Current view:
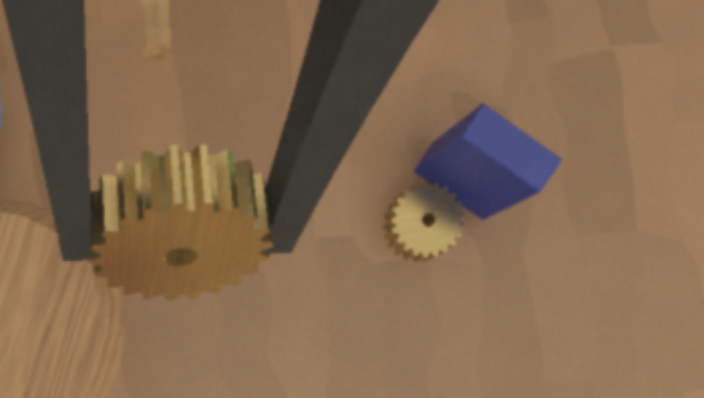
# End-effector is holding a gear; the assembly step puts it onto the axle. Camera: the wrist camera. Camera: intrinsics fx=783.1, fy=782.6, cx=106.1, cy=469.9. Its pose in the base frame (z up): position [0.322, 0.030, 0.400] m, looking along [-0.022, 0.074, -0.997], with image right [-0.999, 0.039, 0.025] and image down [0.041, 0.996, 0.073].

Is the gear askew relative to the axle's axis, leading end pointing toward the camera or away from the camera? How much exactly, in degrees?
Away, 21°
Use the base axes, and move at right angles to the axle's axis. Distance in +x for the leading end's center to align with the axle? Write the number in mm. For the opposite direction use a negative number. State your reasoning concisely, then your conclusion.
Move right ≈ -3.0 mm, along [-0.99, 0.00, 0.11]
Move away from the camera ≈ -2.7 mm, along [-0.11, -0.02, -0.99]
x: -3.0 × -0.99 + -2.7 × -0.11 = 3.3 mm
Answer: 3.3
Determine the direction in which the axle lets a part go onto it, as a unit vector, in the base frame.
[0.00, -1.00, 0.02]
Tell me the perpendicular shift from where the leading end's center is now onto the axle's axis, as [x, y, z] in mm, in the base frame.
[3.2, 0.0, 2.3]
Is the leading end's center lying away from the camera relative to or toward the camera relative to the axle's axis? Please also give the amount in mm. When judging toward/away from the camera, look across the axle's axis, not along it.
Away, 2.7 mm
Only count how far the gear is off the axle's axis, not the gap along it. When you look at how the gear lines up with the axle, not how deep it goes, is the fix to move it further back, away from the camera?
No
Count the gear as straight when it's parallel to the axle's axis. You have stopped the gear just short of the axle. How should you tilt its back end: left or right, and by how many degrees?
Left, 2°
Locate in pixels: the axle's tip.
(156, 56)
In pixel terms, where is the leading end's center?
(176, 204)
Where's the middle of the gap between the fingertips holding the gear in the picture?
(175, 239)
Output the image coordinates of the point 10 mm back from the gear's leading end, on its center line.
(179, 248)
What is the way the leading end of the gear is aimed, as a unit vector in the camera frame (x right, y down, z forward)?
[-0.04, -0.96, 0.27]
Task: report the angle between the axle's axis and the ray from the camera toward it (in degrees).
68°
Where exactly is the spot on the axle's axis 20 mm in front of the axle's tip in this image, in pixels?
(160, 163)
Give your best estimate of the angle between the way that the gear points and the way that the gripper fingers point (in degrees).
90°
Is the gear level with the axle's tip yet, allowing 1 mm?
No
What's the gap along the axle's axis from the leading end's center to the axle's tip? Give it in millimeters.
27.3 mm
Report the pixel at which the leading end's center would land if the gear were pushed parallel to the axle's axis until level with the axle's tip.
(172, 61)
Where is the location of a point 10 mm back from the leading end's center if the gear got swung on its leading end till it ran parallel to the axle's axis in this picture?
(177, 255)
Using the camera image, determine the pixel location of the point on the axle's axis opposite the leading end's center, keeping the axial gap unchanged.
(161, 201)
